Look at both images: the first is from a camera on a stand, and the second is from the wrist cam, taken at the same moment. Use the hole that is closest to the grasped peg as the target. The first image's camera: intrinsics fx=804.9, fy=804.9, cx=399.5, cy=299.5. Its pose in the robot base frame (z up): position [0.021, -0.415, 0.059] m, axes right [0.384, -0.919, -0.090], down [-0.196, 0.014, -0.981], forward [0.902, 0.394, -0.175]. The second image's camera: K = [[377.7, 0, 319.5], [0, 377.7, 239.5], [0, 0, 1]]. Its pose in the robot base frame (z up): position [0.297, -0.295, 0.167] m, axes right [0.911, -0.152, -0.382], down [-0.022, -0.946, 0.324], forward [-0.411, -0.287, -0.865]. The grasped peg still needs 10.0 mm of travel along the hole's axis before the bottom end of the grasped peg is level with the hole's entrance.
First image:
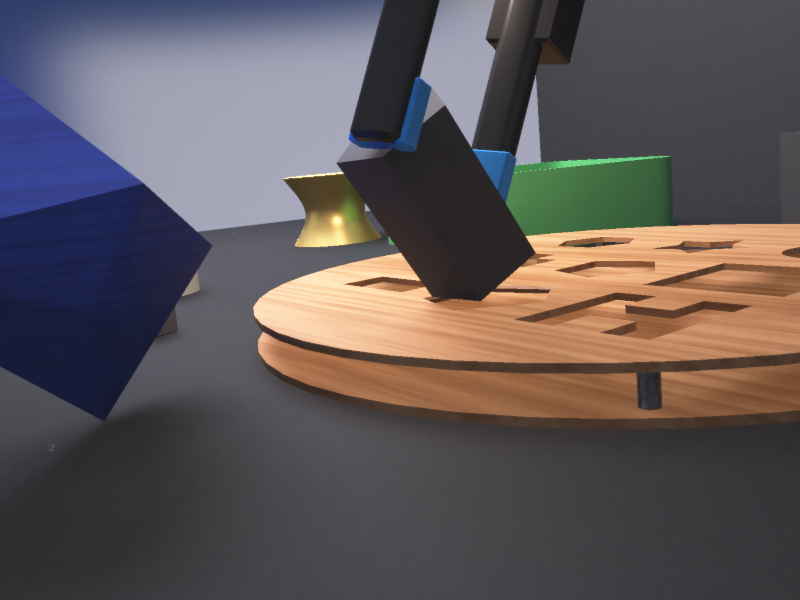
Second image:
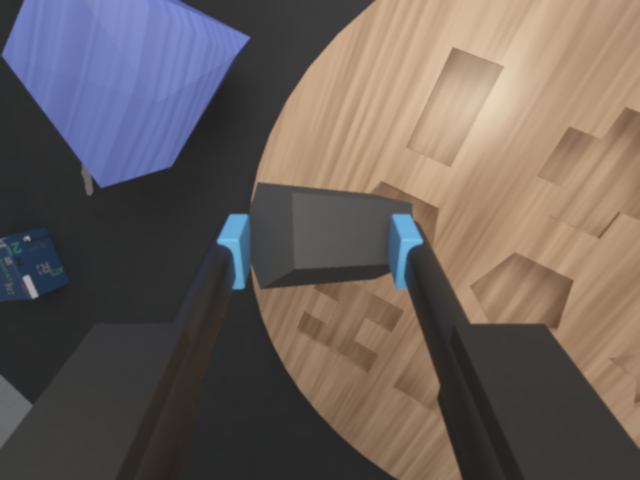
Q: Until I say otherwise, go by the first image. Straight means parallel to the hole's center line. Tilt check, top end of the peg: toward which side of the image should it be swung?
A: Right
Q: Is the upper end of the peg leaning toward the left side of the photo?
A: Yes
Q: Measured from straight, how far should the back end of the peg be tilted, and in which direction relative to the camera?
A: 24°, away from the camera
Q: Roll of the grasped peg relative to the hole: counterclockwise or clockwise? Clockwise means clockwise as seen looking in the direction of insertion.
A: Counterclockwise
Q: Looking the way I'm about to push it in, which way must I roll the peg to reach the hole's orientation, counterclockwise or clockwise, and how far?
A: Clockwise, 19°.
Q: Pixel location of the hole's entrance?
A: [490, 295]
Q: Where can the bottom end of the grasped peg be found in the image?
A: [483, 264]
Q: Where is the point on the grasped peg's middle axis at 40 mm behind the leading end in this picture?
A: [416, 162]
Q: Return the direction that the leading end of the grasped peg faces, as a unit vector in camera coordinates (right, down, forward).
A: [0.53, 0.71, 0.46]
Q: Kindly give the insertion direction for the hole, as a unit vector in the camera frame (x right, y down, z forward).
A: [0.09, 0.98, 0.17]
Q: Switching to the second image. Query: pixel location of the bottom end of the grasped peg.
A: [383, 235]
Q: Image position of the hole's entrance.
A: [390, 231]
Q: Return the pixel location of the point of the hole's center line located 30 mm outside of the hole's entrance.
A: [372, 256]
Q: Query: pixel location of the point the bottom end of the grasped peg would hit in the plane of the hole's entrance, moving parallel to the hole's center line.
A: [389, 228]
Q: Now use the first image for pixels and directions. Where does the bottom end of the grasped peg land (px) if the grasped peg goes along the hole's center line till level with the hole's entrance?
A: [485, 296]
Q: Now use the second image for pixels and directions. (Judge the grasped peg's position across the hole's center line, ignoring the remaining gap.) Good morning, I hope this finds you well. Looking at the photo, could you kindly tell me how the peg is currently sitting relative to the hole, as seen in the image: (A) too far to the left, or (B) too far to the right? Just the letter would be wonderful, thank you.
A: A
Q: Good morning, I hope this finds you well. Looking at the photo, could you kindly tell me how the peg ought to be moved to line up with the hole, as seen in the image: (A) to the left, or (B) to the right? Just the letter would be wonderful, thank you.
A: B
